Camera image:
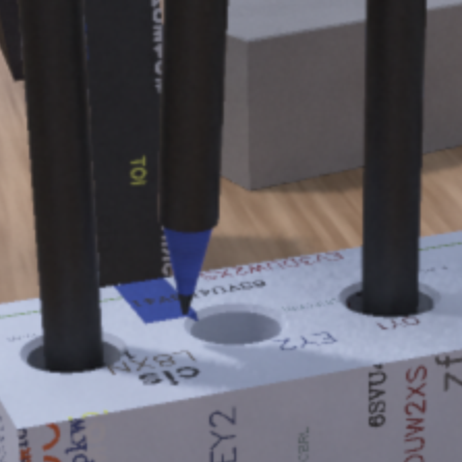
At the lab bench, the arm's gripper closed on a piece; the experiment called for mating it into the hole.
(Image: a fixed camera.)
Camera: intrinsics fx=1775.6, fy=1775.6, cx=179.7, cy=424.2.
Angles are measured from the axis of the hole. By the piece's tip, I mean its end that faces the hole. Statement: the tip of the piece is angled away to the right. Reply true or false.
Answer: false
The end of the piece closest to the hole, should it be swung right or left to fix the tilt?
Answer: It should be swung right.
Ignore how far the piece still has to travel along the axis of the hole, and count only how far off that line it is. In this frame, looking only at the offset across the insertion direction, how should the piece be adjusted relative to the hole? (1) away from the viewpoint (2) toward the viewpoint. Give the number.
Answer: 1
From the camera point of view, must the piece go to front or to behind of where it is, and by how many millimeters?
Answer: To behind, 6.3 mm
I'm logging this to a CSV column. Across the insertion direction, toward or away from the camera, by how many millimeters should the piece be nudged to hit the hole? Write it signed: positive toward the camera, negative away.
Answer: -6.3
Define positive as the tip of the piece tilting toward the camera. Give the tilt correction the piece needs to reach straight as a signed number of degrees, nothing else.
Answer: 4
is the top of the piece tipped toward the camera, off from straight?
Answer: yes
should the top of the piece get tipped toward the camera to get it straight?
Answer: no
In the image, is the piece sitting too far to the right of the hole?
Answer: No
